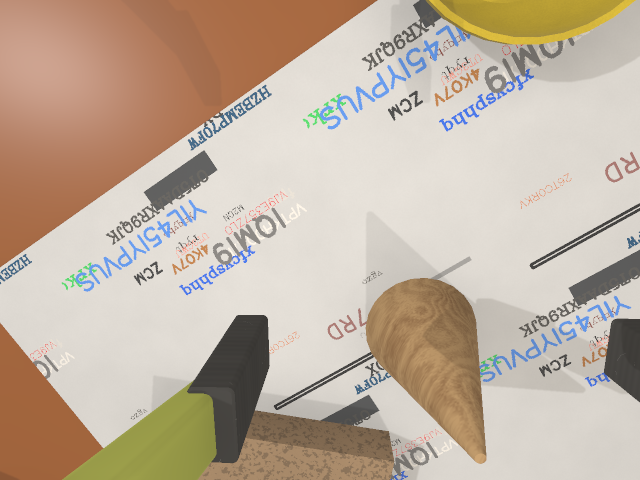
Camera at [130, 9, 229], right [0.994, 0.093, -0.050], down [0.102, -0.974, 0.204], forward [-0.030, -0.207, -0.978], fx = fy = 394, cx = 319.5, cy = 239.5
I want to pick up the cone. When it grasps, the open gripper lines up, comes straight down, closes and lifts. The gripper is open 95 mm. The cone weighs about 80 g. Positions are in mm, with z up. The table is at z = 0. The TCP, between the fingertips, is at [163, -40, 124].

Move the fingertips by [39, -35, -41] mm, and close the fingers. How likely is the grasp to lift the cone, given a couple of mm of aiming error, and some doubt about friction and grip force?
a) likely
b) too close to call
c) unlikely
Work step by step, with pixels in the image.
Open fingertips: [374, 385] and [614, 390]
Their height above the table: 83 mm
Way in: clear.
The fingers overlap it by 10 mm from their tips.
They only catch its edge, so the first finger pushes it aside.
Answer: c
